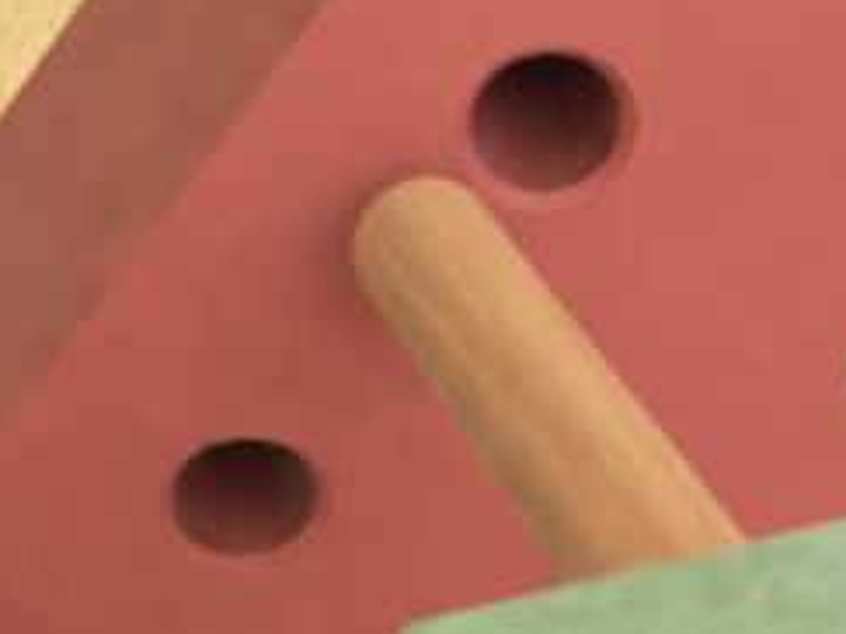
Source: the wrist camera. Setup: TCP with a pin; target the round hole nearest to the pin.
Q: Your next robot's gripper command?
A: Swing the pin's tail end 10.6° to the left, pivoting on its leading end. Shift the pin 7 mm to the right and 2 mm toward the viewer. Then guide it straight in.

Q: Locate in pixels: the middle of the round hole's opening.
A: (548, 130)

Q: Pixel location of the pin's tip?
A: (421, 243)

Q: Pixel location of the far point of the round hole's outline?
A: (568, 195)

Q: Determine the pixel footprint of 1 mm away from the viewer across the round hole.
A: 18.9

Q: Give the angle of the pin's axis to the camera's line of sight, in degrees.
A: 31.1°

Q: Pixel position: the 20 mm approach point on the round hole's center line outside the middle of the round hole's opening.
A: (635, 356)

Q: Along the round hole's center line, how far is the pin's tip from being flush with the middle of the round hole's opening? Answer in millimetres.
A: 3 mm

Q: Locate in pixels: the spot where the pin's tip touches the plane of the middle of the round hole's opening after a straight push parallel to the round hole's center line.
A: (413, 213)

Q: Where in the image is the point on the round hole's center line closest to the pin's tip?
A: (559, 159)
